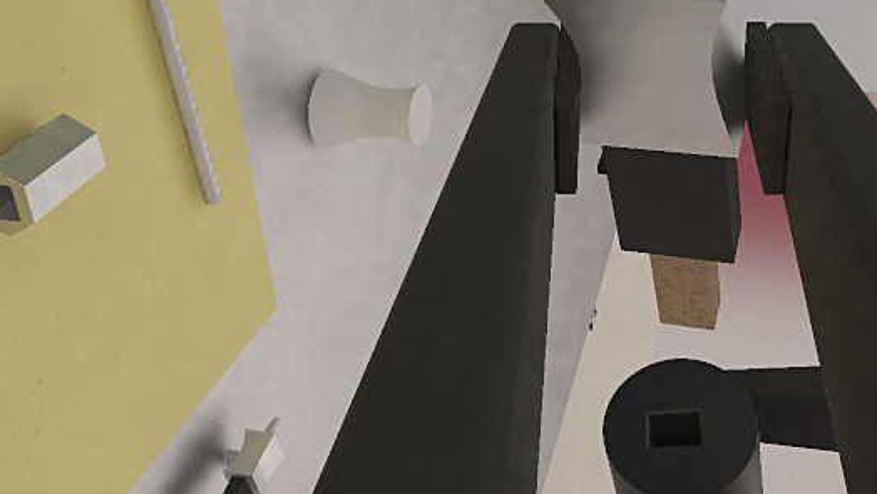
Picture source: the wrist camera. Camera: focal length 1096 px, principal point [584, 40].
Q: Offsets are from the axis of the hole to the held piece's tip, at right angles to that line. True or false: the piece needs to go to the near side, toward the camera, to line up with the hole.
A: True

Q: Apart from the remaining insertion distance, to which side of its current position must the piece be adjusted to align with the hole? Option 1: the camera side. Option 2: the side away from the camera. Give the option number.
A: 1

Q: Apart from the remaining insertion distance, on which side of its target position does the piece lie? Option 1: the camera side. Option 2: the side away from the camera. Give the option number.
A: 2

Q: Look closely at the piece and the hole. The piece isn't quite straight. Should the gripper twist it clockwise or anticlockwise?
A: anticlockwise

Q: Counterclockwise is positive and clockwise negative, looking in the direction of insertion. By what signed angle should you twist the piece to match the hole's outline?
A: +14°

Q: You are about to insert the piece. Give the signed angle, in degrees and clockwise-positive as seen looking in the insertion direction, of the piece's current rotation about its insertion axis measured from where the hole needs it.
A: +14°

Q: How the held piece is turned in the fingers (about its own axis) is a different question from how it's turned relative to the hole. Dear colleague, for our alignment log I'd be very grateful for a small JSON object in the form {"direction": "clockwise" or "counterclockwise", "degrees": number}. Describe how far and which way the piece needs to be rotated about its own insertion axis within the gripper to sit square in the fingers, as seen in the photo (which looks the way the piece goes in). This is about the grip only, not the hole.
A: {"direction": "counterclockwise", "degrees": 14}

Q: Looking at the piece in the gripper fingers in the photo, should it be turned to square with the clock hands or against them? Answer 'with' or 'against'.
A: against

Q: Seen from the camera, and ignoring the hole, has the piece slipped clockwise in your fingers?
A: Yes

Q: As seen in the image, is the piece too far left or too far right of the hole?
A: Too far right

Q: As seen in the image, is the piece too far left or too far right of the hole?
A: Too far right
